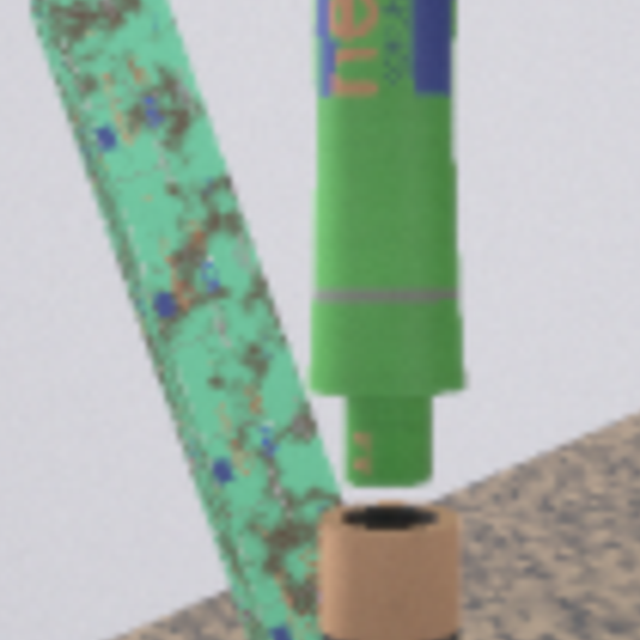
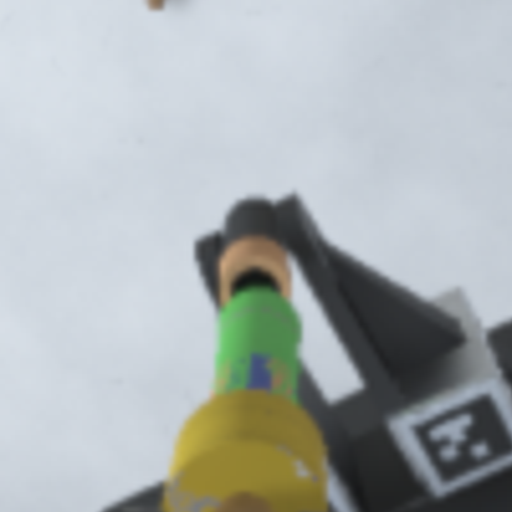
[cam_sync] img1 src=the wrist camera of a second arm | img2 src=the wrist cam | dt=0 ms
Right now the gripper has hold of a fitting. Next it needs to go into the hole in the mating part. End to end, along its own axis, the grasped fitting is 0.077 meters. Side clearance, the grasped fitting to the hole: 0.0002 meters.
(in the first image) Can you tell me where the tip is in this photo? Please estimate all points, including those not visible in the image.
(387, 481)
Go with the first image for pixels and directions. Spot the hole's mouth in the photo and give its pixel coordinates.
(389, 517)
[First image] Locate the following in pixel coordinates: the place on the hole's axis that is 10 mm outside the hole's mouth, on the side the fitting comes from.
(389, 360)
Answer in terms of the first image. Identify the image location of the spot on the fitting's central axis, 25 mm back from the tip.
(385, 84)
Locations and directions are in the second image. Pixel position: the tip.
(261, 312)
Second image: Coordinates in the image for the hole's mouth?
(255, 291)
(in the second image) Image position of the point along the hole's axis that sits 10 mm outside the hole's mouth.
(255, 324)
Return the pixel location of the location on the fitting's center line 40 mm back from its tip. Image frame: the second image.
(248, 469)
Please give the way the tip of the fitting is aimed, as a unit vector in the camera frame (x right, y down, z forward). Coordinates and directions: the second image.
[0.03, -0.15, 0.99]
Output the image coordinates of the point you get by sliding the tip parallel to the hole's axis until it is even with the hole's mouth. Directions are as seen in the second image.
(261, 303)
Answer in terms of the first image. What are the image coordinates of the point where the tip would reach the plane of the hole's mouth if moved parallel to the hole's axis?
(387, 524)
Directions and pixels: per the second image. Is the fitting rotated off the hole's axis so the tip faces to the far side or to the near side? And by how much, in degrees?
far side, 3 degrees
